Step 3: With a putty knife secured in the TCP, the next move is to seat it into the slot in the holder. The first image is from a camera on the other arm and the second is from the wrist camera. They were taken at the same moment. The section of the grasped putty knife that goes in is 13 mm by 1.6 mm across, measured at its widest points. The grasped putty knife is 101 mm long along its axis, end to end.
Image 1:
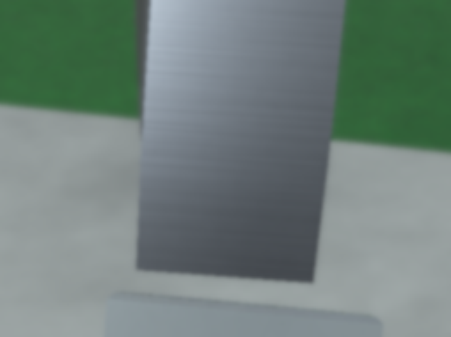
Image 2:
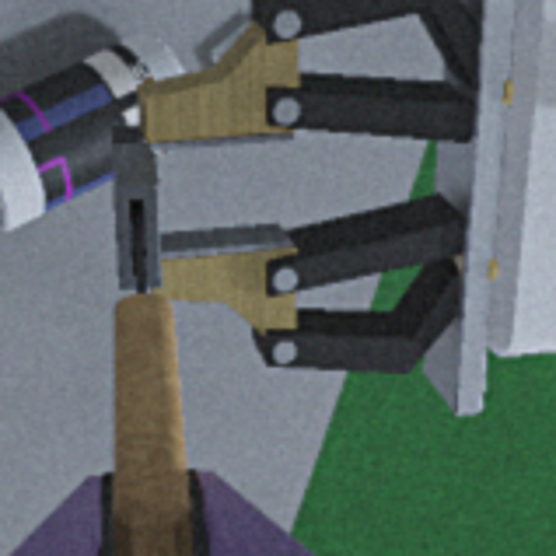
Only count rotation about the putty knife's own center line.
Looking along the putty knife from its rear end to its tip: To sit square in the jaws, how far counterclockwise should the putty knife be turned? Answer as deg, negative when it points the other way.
0

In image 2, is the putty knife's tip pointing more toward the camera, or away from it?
away
